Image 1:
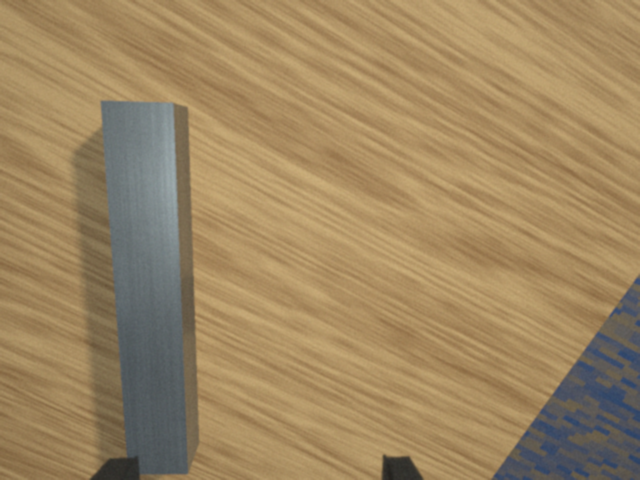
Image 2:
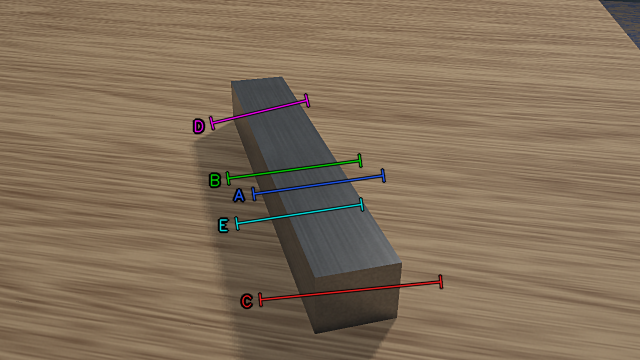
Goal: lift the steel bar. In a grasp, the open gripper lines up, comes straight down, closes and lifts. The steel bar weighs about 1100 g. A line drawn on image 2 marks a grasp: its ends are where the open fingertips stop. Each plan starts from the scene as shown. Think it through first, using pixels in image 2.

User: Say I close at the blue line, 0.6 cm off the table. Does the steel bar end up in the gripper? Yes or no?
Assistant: Open fingertips: (253, 194) and (383, 175)
Way in: clear.
The fingers overlap it by 1.9 cm from their tips.
Width at the pads: 3.0 cm
Once gripped, the pads press on it head-on.
Weight: about 1100 g
Center of mass: (294, 171), 0.6 cm horizontally from the middle of where it's gripped
The pads can hold that.
Answer: Yes

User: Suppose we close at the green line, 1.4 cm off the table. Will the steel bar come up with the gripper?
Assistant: Open fingertips: (228, 178) and (360, 160)
Way in: clear.
The fingers overlap it by 1.1 cm from their tips.
Width at the pads: 3.0 cm
Once gripped, the pads press on it head-on.
Weight: about 1100 g
Center of mass: (294, 171), 0.1 cm horizontally from the middle of where it's gripped
The pads can hold that.
Answer: Yes
